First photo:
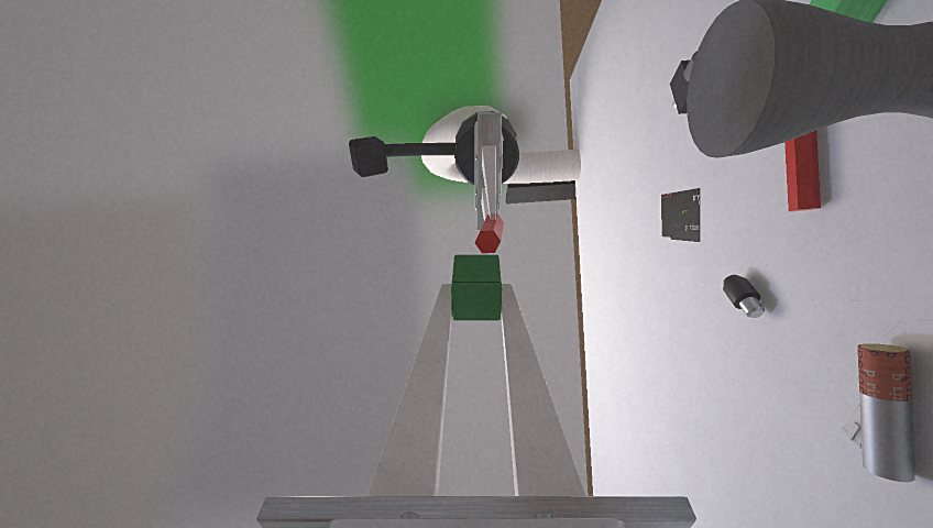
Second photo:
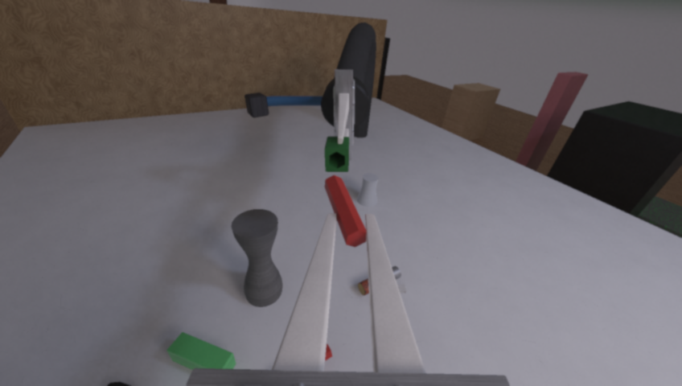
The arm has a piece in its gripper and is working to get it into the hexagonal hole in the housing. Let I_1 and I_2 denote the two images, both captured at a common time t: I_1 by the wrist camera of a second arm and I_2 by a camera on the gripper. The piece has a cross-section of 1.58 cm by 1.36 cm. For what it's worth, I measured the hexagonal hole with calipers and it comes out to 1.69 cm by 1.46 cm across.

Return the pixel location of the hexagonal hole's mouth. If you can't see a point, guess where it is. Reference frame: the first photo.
(476, 271)
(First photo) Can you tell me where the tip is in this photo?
(487, 242)
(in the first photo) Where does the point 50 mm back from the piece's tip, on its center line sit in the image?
(492, 226)
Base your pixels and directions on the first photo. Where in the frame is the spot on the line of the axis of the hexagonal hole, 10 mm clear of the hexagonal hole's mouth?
(476, 260)
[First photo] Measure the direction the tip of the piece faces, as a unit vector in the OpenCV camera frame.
[-0.10, 0.28, -0.96]
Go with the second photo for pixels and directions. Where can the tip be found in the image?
(333, 182)
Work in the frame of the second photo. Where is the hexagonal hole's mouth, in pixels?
(336, 160)
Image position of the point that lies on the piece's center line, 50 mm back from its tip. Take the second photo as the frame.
(351, 225)
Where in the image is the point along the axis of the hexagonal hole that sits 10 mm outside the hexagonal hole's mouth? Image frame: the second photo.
(336, 165)
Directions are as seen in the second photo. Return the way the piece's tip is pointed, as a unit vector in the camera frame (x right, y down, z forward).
[-0.29, -0.60, 0.75]
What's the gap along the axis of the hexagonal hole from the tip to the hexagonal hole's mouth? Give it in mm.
27 mm
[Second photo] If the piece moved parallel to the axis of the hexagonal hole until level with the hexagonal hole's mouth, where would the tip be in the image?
(335, 167)
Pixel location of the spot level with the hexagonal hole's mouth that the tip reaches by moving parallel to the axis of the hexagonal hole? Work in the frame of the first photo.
(489, 268)
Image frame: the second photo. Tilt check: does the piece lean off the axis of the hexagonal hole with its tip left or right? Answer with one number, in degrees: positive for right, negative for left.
-18
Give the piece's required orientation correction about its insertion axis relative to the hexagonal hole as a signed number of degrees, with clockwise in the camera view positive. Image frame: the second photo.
-6°
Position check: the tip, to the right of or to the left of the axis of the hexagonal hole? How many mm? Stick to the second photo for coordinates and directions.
Left, 1 mm
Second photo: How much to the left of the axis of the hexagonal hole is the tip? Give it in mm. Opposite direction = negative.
1
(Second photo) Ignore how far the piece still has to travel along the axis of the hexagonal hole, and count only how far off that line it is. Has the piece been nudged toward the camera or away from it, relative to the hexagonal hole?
Away from it
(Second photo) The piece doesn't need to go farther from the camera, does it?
No, it doesn't.
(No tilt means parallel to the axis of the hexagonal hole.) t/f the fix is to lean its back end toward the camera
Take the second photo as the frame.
true
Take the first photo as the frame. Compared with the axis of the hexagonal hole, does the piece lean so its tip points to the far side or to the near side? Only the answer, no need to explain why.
Near side
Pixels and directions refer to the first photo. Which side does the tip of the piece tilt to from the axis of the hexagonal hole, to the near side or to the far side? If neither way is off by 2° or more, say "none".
Near side
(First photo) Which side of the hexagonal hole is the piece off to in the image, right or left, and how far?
Right, 7 mm
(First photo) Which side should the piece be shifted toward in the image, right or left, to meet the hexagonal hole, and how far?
Left, 7 mm
